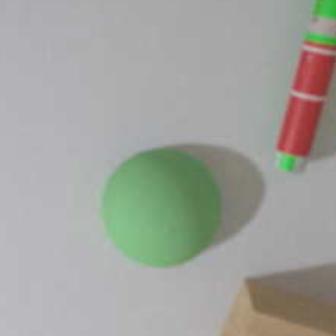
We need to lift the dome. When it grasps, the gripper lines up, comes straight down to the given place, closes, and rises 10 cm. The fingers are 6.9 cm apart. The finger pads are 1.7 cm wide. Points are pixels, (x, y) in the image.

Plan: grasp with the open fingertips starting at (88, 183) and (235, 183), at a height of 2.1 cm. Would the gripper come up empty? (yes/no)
yes
